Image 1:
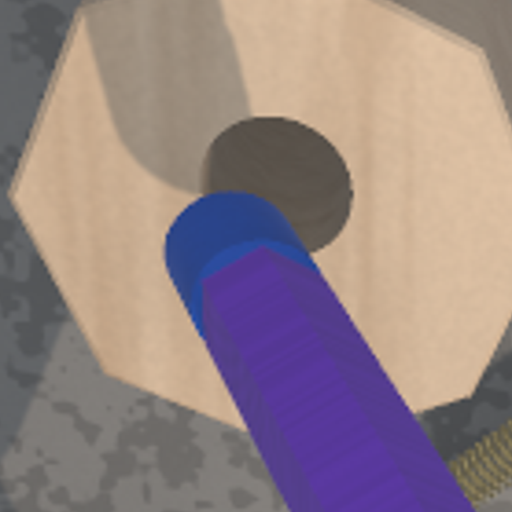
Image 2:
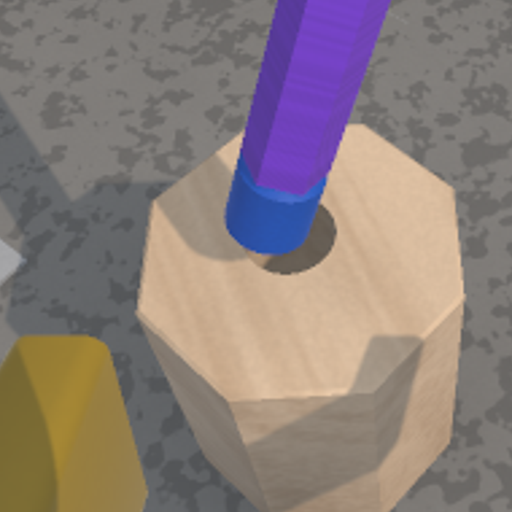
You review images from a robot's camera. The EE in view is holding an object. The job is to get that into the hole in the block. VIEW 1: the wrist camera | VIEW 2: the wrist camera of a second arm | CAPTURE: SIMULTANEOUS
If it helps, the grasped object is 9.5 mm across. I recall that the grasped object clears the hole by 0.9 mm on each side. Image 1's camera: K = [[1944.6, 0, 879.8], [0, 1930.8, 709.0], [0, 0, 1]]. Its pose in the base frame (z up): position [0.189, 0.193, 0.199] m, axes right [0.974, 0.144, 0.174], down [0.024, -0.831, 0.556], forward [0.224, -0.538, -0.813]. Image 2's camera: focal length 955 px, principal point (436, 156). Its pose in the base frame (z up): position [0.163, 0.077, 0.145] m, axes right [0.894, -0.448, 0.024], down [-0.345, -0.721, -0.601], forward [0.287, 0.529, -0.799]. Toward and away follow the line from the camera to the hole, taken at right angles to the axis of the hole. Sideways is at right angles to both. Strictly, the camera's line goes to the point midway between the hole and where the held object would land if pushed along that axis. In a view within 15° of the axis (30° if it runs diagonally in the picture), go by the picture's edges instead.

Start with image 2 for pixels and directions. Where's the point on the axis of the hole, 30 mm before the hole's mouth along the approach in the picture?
(258, 64)
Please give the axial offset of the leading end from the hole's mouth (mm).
7.0
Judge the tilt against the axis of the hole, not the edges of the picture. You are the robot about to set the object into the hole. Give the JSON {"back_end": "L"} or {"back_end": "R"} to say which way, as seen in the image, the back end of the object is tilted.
{"back_end": "R"}
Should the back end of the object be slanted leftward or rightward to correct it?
It should be slanted leftward.
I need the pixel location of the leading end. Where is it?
(265, 225)
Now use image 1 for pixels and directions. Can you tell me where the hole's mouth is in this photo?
(277, 188)
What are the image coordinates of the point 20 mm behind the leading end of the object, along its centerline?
(295, 364)
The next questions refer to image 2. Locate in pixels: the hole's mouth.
(289, 233)
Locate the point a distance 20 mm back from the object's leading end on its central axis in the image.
(303, 101)
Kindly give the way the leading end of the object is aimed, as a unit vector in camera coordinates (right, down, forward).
[-0.31, 0.66, 0.69]
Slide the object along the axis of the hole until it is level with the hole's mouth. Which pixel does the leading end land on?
(273, 258)
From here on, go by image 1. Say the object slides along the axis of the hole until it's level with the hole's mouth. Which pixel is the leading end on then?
(237, 214)
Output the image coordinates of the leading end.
(228, 247)
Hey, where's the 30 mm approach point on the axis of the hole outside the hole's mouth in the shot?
(240, 345)
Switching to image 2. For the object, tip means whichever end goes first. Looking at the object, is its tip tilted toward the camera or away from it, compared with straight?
toward
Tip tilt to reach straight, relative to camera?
2° away from the camera.
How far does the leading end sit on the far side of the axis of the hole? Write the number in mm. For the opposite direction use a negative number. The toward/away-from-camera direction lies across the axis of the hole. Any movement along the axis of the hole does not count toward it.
-2.9
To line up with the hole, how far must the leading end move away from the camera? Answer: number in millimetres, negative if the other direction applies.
2.9
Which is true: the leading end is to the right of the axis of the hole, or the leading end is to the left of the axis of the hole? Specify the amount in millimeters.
2.5 mm left
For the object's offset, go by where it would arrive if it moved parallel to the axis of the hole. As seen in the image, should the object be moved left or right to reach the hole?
Right
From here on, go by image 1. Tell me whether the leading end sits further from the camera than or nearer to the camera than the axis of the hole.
Further
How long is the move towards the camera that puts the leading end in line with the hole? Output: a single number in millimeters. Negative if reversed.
3.0
